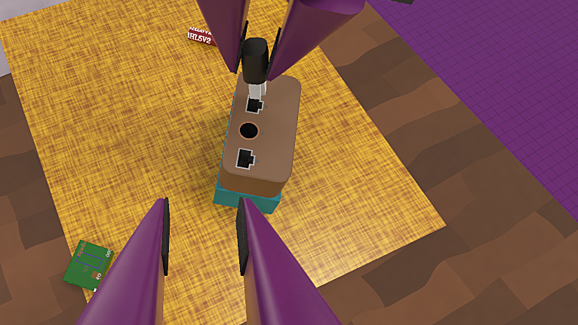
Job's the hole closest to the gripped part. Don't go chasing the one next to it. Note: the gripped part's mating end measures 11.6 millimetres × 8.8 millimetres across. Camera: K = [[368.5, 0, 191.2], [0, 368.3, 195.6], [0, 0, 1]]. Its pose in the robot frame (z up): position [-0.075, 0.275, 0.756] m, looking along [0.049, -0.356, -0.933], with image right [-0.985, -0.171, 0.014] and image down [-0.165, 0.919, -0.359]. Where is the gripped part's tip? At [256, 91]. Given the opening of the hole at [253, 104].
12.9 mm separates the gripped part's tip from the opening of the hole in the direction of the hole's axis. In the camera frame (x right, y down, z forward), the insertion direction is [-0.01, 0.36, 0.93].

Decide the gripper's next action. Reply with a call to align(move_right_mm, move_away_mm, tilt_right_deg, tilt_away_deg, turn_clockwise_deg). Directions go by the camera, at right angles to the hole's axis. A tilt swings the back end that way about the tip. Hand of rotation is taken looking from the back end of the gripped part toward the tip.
align(0.0, -0.3, 12, 1, -4)

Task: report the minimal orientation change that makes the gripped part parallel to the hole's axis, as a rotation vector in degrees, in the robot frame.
[-1, -12, 0]

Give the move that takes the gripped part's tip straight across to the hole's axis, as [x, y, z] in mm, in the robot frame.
[0.0, 0.3, 0.0]

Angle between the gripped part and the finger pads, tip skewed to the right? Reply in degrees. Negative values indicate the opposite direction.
12.3

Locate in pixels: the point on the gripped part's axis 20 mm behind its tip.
[255, 69]

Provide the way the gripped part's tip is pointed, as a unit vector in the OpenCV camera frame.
[0.19, 0.40, 0.90]

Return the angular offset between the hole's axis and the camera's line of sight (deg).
36.3

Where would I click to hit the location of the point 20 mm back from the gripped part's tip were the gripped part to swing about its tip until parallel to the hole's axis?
[263, 69]

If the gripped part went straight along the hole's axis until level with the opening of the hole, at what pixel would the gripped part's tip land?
[253, 103]
